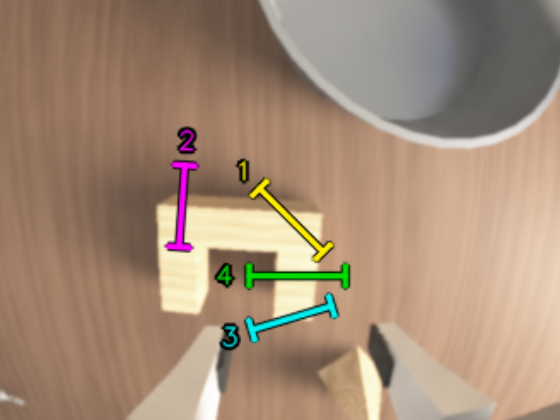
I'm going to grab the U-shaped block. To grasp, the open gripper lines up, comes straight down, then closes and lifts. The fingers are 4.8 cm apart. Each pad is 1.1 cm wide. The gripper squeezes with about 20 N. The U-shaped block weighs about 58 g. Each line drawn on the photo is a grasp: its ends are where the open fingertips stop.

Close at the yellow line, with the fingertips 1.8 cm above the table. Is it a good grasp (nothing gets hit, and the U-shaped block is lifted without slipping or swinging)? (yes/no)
no
